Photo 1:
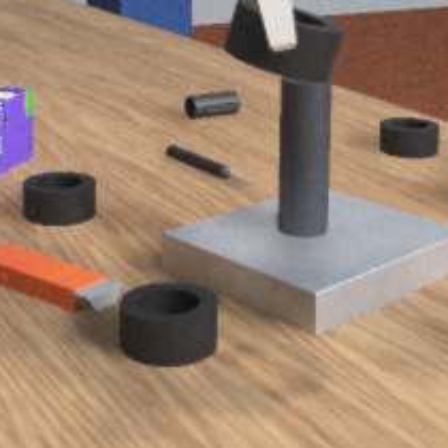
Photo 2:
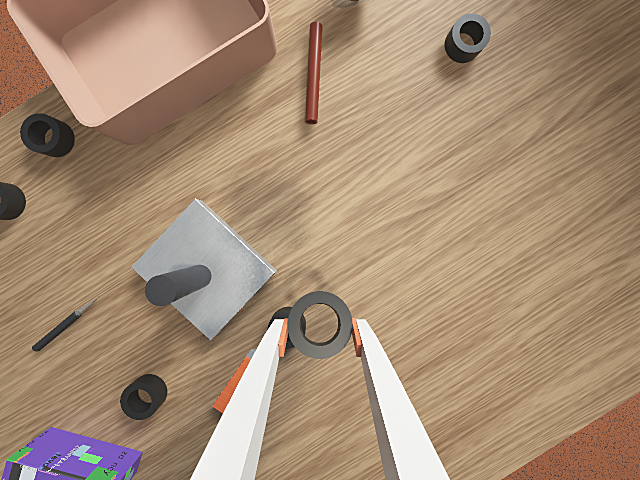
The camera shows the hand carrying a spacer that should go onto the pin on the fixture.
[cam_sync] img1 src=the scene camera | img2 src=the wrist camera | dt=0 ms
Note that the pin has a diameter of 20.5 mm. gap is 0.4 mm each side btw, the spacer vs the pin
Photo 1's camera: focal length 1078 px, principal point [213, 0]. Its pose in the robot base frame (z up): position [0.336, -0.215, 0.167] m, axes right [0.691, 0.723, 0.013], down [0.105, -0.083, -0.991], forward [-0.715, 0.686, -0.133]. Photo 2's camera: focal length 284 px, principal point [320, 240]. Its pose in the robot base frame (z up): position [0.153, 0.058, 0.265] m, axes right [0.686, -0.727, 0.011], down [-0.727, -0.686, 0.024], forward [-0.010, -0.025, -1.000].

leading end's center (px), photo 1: [276, 63]
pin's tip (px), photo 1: [306, 79]
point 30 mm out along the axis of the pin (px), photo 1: [308, 5]
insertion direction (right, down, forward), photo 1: [-0.01, 0.99, 0.13]
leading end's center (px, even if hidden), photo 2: [319, 322]
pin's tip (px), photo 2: [160, 290]
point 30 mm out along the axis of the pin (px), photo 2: [130, 301]
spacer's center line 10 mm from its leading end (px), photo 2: [319, 323]
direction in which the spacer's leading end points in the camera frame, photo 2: [-0.02, 0.24, 0.97]
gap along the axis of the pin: 26.5 mm
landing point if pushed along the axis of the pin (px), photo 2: [319, 310]
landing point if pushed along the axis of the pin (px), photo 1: [274, 148]
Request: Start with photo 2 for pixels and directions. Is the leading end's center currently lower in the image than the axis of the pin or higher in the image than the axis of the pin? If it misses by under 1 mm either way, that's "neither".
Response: lower
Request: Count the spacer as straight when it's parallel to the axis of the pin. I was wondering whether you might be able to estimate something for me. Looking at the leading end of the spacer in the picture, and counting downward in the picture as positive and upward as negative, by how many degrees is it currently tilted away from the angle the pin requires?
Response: +15°
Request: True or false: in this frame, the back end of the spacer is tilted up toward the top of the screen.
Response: True
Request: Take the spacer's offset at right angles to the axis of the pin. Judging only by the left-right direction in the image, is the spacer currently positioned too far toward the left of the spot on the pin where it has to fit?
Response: No
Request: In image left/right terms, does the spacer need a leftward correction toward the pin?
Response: Yes
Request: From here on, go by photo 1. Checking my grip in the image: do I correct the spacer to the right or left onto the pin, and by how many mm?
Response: Right, 10.5 mm
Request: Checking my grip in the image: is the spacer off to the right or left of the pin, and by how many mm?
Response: Left, 10.5 mm
